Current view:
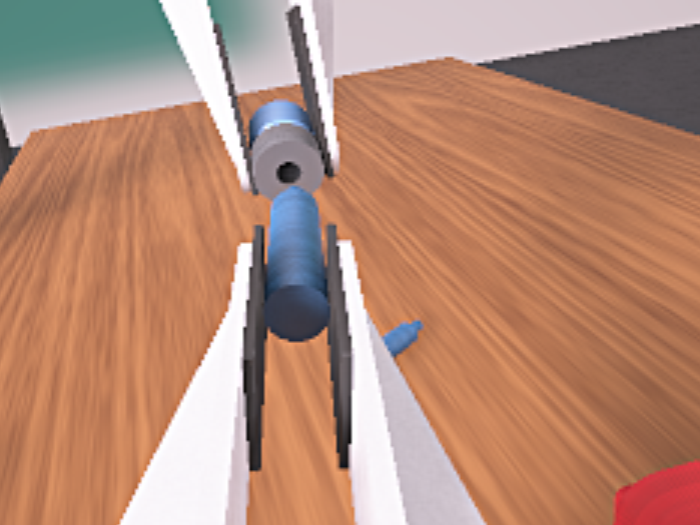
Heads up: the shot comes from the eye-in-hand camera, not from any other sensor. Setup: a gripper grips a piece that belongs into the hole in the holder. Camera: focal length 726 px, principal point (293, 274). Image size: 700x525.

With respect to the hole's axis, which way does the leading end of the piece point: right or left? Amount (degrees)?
right, 4 degrees
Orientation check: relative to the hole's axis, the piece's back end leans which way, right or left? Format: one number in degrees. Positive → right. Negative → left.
-4
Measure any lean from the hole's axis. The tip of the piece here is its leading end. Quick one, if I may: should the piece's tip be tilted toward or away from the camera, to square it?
Toward
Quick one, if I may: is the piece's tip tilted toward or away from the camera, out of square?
Away
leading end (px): (294, 195)
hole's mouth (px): (288, 173)
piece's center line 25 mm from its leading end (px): (295, 245)
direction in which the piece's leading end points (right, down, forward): [-0.01, -0.49, 0.87]
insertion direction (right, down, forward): [-0.11, -0.60, 0.79]
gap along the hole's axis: 6.7 mm
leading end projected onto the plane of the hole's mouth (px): (291, 181)
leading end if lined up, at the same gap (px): (291, 187)
